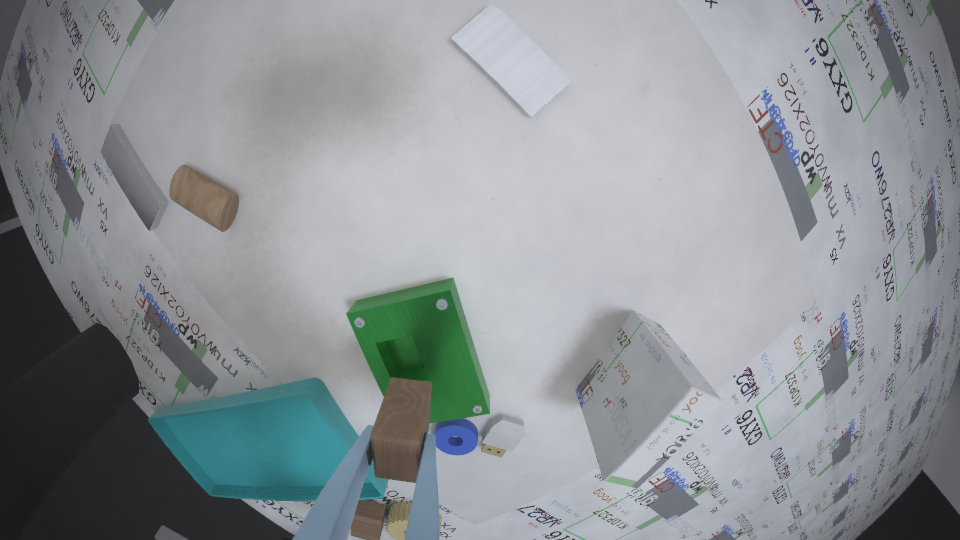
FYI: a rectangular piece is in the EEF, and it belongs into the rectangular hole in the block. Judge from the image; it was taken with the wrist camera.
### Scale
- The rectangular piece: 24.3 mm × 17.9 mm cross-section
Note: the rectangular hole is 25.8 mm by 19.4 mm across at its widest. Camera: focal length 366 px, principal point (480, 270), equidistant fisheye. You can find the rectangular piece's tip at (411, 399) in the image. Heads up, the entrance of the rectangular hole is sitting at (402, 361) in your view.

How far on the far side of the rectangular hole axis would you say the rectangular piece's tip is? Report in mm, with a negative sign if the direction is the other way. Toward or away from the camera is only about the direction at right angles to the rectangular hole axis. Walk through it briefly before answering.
Tip at (411, 399), rectangular hole at (402, 361)
Gap along the axis ≈ 17.8 mm
Pushed straight in, it lands at (417, 377)
Its miss has a component of 9.9 px away from the camera
Scale that way ≈ 1.6 px/mm
Offset = 9.9 / 1.6 = 6.2 mm
Answer: 6.2
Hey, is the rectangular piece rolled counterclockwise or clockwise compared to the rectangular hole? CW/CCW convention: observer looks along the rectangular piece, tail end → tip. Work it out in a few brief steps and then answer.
Across its tip, its midline runs from (394, 397) to (428, 401)
Matched to the rectangular hole, that would run from (395, 402) to (427, 396)
So it's rolled about 20° clockwise
Answer: Clockwise
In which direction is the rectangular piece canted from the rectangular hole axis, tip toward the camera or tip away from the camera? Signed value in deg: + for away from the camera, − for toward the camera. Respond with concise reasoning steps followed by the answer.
If it were straight, the rectangular piece would be seen about 41° from end-on
It's seen about 39° from end-on
Its tail end leans 41 - 39 = 2° toward the camera, so its tip points away from the camera
Answer: 2
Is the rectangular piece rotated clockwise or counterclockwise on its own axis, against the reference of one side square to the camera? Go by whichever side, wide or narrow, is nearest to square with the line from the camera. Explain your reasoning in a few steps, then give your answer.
Across its tip, its midline runs from (394, 397) to (428, 401)
Square to the camera, that would run from (395, 395) to (427, 403)
So it's rolled about 11° counterclockwise
Answer: Counterclockwise
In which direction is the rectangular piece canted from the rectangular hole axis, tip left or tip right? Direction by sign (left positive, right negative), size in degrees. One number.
0
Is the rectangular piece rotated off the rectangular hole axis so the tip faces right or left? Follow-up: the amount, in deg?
0°
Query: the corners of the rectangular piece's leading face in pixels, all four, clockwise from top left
(394, 378), (429, 382), (427, 419), (395, 415)
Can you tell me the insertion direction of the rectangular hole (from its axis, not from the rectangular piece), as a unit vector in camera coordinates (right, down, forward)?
[0.02, -0.33, 0.94]
